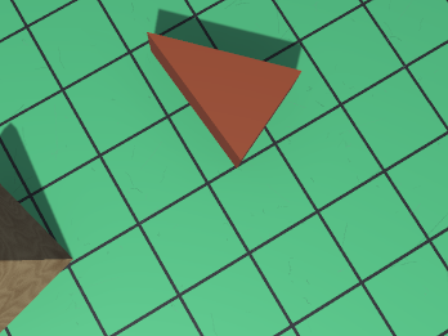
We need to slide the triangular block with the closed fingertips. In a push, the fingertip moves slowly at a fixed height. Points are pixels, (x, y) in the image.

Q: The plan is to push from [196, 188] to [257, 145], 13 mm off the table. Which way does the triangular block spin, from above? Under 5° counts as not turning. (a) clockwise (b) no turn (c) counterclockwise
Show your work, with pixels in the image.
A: In the image, it goes mostly right.
The center of mass is at [227, 94].
The push's line passes below the center of mass.
Pushing right, below the center of mass, turns it counterclockwise.
Answer: c
